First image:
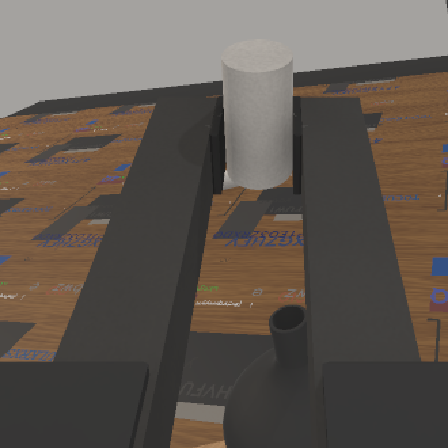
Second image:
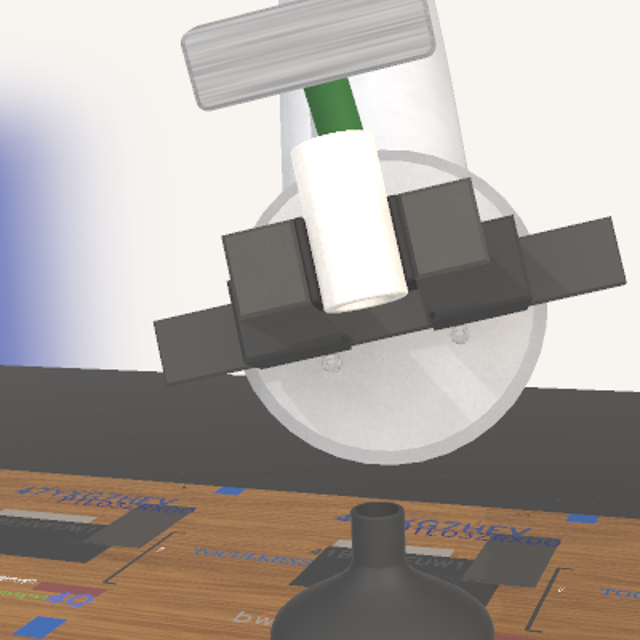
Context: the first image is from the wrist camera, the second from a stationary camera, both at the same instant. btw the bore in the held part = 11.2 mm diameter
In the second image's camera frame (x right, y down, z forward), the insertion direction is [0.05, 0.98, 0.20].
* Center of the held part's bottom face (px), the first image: [259, 168]
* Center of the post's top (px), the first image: [288, 317]
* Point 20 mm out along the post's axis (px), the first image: [272, 243]
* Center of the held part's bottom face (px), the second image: [366, 303]
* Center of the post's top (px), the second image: [377, 509]
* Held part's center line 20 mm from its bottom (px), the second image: [343, 198]
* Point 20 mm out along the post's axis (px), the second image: [373, 407]
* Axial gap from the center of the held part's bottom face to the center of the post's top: 40 mm
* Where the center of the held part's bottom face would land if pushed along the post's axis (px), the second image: [374, 509]
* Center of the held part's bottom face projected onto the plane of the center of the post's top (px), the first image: [290, 318]
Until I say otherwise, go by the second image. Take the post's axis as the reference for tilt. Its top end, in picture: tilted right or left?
left
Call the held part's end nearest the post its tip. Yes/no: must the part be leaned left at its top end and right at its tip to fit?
no
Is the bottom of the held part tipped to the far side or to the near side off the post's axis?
Near side
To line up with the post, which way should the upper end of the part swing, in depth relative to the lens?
Toward the lens
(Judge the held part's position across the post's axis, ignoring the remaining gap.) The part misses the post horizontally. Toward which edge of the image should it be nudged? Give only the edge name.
right
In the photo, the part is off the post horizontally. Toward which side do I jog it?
The right side
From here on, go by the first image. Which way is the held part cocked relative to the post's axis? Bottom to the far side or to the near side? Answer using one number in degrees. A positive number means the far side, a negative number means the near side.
17.0
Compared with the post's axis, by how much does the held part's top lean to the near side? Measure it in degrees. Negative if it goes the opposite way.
17.0
